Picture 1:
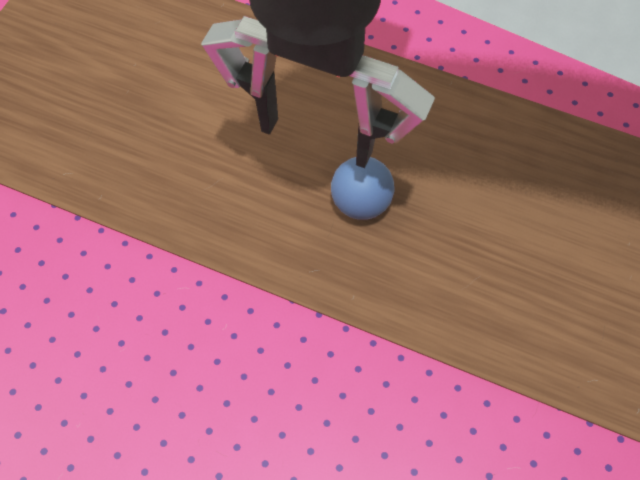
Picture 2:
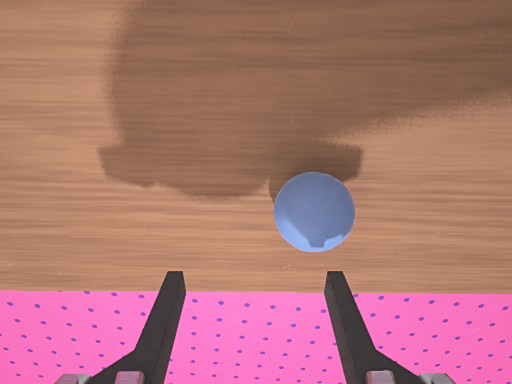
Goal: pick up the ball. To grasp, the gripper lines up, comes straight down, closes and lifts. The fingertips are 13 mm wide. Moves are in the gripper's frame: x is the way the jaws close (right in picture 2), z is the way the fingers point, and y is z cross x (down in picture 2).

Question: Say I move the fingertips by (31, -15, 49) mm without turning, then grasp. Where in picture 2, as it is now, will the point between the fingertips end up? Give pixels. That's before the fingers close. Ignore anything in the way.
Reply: (316, 187)

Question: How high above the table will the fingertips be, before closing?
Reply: 13 mm

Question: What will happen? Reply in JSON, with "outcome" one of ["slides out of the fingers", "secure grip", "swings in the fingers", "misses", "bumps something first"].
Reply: {"outcome": "secure grip"}

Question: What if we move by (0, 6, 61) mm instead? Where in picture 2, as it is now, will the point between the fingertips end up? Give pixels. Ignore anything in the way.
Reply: (255, 208)

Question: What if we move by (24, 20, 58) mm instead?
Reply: (296, 231)
